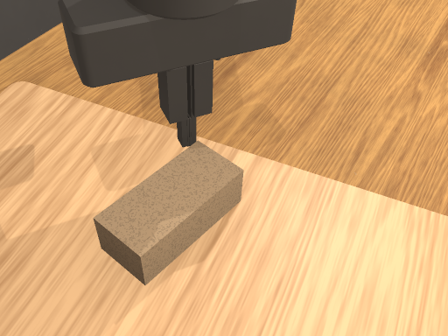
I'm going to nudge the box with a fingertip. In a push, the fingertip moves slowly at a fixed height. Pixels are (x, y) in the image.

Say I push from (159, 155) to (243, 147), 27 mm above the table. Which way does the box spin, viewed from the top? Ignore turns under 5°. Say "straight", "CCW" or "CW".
CW
